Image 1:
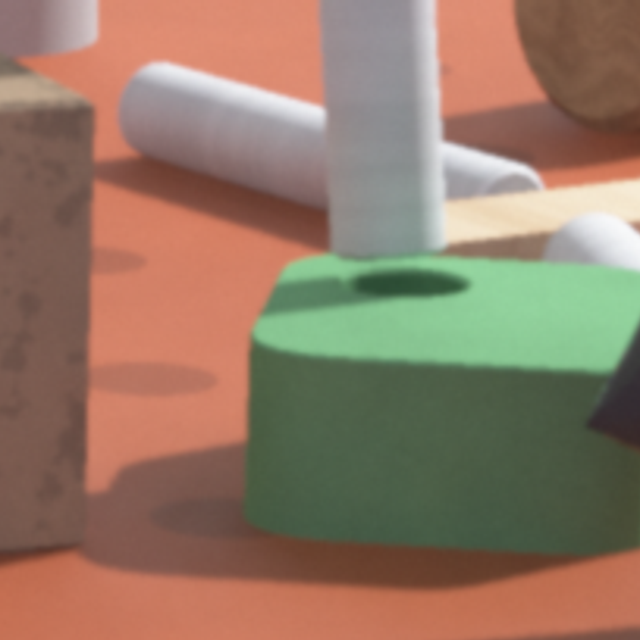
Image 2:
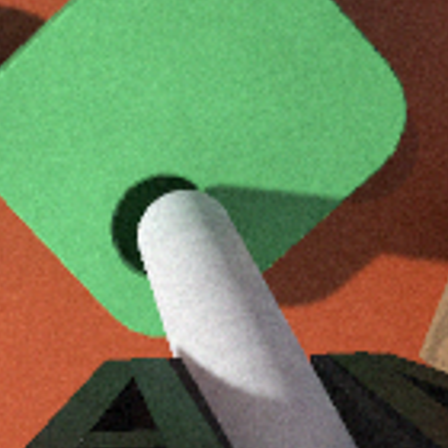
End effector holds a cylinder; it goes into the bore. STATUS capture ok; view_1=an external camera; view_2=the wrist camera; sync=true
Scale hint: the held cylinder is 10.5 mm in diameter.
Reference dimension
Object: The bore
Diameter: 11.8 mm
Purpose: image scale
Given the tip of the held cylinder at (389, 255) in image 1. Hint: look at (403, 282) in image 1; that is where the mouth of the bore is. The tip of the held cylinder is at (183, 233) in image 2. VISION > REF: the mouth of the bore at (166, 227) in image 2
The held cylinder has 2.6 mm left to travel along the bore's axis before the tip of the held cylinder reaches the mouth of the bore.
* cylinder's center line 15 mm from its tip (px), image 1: (380, 91)
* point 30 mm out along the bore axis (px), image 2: (210, 278)
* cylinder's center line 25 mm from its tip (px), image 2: (218, 314)
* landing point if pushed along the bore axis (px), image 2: (180, 229)
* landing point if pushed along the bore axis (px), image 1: (388, 283)
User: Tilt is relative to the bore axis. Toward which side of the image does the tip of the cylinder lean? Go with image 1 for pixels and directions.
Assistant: Right
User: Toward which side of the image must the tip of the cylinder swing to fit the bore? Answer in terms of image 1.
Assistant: Left
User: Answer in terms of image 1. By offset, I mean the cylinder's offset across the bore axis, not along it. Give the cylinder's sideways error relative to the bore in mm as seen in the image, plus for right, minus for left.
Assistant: -1.4 mm
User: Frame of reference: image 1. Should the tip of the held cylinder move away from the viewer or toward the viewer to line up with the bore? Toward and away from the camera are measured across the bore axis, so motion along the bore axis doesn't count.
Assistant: away
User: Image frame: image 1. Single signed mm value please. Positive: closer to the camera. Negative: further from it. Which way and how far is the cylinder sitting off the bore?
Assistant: 0.9
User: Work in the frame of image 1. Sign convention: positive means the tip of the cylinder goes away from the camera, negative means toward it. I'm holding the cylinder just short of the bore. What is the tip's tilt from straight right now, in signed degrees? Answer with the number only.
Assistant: -7
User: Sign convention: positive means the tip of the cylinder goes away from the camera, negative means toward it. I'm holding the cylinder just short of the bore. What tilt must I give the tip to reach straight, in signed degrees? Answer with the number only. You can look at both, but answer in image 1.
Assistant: 7
